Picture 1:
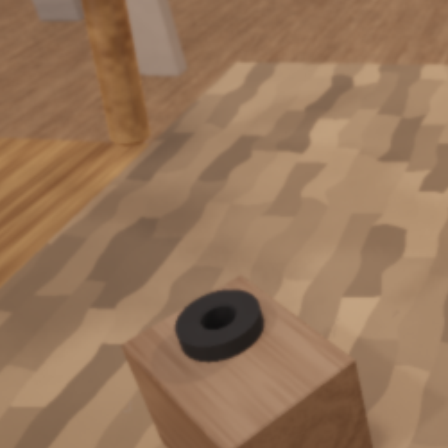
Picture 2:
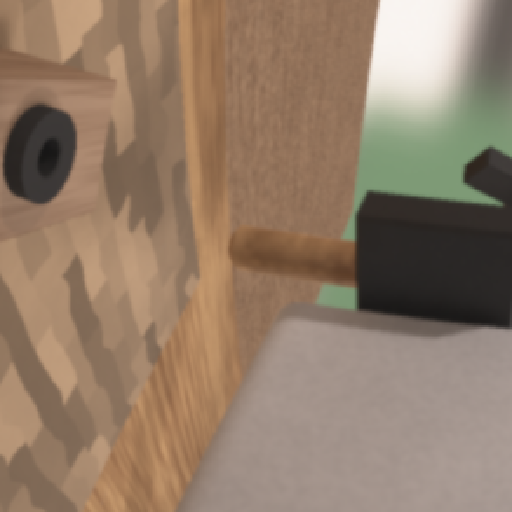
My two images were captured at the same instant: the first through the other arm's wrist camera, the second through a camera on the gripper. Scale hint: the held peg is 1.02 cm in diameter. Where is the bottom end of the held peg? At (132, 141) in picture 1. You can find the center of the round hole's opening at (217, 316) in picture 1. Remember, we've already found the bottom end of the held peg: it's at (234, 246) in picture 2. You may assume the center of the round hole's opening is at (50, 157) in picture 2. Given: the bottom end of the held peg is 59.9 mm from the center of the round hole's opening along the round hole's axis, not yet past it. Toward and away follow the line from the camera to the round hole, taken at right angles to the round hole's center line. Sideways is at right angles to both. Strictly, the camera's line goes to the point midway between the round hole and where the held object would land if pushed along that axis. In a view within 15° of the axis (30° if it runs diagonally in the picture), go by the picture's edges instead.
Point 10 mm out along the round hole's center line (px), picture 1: (209, 291)
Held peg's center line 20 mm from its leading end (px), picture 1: (117, 70)
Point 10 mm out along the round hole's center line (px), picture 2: (80, 167)
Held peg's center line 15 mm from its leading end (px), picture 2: (296, 256)
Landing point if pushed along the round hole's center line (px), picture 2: (24, 175)
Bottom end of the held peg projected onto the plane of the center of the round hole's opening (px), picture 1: (189, 306)

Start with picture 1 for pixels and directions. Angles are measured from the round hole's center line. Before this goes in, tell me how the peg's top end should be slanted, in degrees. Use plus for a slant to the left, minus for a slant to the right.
+7°

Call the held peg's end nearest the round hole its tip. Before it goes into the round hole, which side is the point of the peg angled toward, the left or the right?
It's angled toward the left.

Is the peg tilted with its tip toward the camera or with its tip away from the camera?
It's tilted 5° with its tip toward the camera.

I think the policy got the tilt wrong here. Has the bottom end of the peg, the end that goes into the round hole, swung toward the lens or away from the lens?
toward

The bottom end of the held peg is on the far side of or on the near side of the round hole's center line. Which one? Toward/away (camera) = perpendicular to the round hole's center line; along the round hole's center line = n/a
Far side

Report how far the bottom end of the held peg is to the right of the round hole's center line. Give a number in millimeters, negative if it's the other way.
-6.9

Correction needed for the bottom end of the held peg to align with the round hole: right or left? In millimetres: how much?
6.9 mm right
